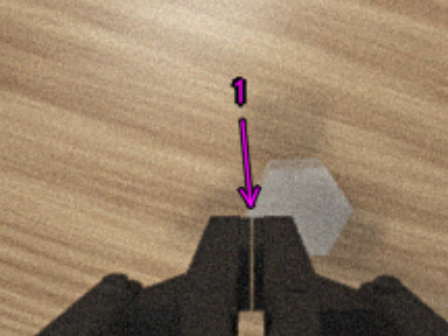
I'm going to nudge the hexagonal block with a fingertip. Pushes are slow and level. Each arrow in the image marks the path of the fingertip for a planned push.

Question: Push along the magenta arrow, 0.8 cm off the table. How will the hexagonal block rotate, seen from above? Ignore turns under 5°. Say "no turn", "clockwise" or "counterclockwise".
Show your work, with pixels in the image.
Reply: The push goes from [242, 120] to [250, 205].
In the image, it goes mostly down.
The center of mass is at [297, 207].
The push's line passes left of the center of mass.
Pushing down, left of the center of mass, turns it counterclockwise.
Answer: counterclockwise
